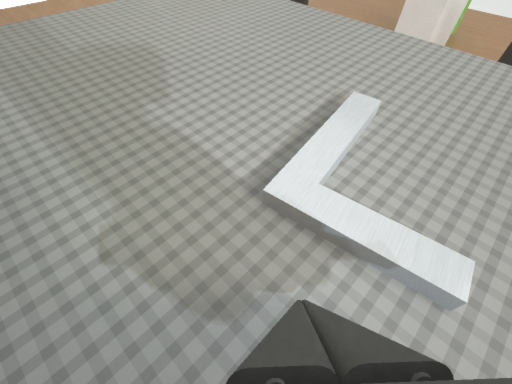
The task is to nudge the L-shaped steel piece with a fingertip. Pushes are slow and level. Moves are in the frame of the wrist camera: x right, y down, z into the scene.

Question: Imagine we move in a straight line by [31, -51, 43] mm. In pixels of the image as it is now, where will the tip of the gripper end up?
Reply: [340, 188]

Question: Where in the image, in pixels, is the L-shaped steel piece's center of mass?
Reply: [344, 174]

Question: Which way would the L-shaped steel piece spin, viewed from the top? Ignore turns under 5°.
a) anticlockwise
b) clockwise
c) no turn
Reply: c
